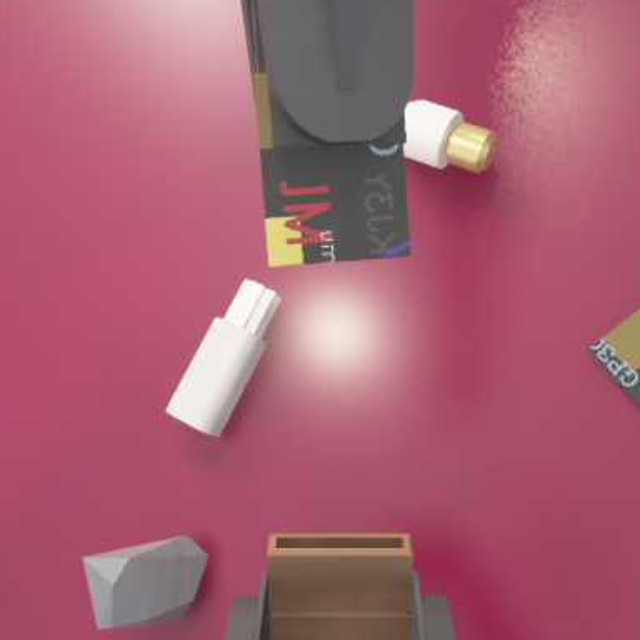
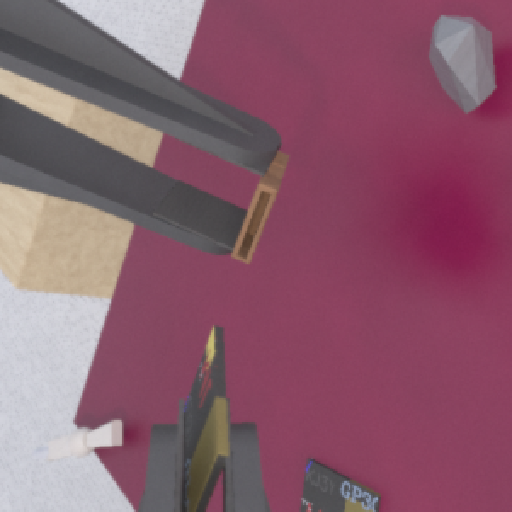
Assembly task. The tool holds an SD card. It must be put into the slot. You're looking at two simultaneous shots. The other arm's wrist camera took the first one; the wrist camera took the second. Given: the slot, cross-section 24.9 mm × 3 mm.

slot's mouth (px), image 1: (340, 542)
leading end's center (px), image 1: (340, 261)
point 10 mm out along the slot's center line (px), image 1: (340, 499)
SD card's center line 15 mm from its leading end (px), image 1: (333, 172)
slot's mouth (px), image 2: (253, 225)
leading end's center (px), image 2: (203, 367)
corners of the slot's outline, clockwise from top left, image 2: (261, 190), (271, 193), (246, 259), (236, 255)
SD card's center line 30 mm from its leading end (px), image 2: (203, 491)
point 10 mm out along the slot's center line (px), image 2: (246, 244)
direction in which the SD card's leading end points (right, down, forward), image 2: [-0.04, -0.37, 0.93]
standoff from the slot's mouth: 57.6 mm
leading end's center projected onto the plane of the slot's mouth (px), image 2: (253, 225)
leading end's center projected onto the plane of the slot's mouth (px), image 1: (340, 542)

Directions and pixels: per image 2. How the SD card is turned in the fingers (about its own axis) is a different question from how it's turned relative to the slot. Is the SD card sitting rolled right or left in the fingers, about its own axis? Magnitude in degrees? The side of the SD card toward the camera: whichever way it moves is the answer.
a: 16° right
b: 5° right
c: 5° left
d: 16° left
a

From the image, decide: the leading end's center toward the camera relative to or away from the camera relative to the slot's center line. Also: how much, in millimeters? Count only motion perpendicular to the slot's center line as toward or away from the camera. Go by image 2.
0.0 mm

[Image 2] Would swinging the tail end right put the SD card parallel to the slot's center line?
no

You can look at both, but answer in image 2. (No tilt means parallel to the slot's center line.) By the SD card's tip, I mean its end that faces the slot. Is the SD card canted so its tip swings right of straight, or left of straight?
Left

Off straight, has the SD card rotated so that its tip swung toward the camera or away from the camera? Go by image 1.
Toward the camera

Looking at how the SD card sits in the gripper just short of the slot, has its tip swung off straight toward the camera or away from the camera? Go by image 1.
Its tip has swung 15° toward the camera.
